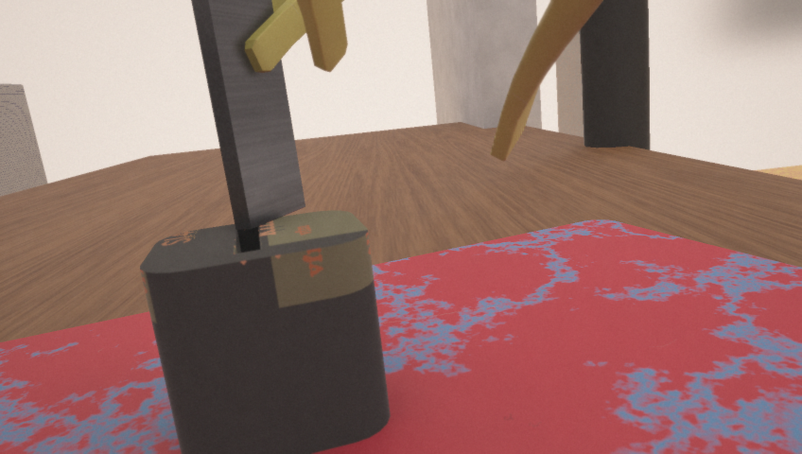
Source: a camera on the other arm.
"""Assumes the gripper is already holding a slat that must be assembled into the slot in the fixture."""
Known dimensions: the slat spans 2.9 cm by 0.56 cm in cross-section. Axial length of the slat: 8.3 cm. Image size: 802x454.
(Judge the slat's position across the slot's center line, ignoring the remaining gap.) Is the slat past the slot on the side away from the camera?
Yes

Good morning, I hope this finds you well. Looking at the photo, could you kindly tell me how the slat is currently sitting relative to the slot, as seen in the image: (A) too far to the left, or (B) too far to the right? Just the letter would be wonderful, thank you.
B
